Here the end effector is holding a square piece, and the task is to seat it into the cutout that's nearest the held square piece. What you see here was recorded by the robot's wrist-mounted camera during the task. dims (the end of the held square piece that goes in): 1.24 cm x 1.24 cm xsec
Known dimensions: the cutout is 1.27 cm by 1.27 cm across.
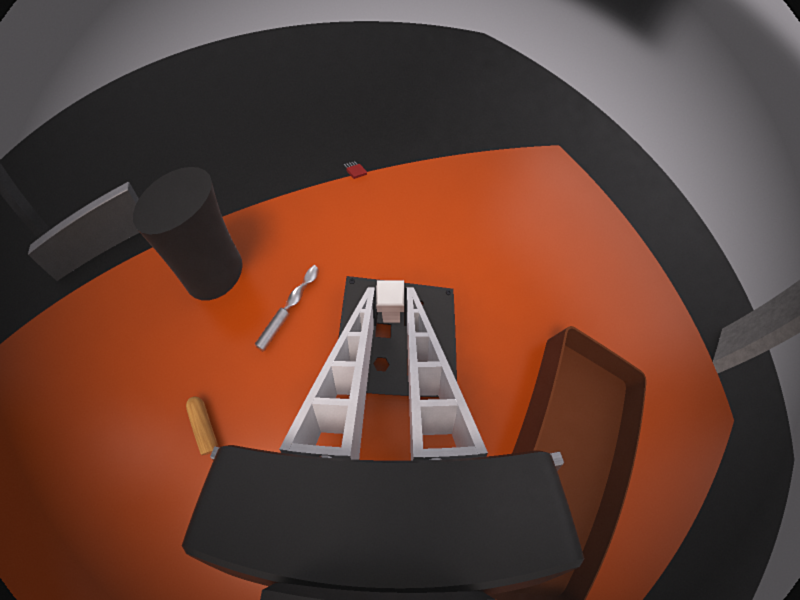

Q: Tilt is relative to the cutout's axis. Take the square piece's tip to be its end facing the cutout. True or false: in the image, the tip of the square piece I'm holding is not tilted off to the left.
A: True
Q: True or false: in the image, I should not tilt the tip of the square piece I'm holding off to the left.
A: False
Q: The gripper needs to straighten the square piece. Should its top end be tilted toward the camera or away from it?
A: away
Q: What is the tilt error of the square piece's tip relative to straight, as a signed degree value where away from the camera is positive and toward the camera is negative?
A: +6°
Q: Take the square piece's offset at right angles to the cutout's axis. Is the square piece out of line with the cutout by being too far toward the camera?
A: No
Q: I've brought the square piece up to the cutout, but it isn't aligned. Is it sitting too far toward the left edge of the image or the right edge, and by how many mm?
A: The right edge, 2.2 mm
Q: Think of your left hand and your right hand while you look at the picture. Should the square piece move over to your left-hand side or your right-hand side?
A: It should move over to the left-hand side.
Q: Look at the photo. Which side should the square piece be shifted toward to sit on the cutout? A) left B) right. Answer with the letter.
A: A
